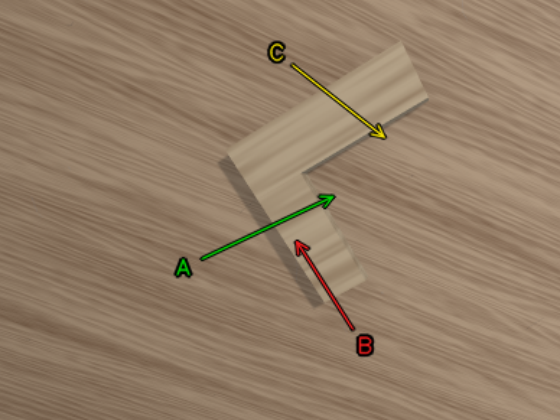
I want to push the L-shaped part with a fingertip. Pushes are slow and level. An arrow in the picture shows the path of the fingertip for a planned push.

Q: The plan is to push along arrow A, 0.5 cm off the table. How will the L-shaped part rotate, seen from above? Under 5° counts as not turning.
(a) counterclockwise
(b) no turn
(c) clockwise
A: a
